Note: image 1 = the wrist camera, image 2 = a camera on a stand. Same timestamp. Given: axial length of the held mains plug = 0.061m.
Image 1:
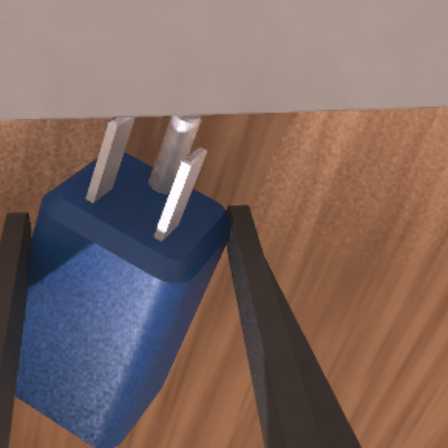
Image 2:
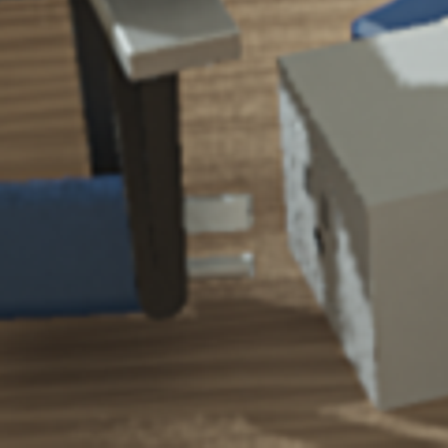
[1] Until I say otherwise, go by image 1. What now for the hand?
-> Swing the held mains plug's back end 17° right, pivoting on its tip. Twist it 30° clockwise, as seen from its back end. Move the held mains plug 1.9 mm left. Then guide it straight in.
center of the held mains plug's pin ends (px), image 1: (173, 124)
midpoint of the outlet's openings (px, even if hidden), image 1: (161, 36)
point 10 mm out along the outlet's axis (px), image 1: (161, 99)
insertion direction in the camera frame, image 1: [-0.01, -0.82, -0.58]
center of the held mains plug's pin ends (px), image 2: (252, 236)
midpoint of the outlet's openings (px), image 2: (316, 216)
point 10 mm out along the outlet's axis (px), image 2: (270, 226)
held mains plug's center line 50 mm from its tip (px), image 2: (10, 249)
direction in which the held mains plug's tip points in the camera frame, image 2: [1.00, -0.06, -0.05]
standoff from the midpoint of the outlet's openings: 14.5 mm
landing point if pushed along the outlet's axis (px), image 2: (319, 222)
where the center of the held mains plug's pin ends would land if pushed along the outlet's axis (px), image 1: (173, 35)

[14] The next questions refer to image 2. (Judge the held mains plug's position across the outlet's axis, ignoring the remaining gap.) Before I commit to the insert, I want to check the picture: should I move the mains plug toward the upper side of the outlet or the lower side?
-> Move it toward the upper side in the picture.

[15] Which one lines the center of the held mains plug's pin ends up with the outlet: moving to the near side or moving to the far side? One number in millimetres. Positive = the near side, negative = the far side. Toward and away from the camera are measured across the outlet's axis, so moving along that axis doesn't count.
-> -1.5

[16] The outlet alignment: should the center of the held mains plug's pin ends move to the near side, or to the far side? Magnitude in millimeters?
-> far side, 1.5 mm
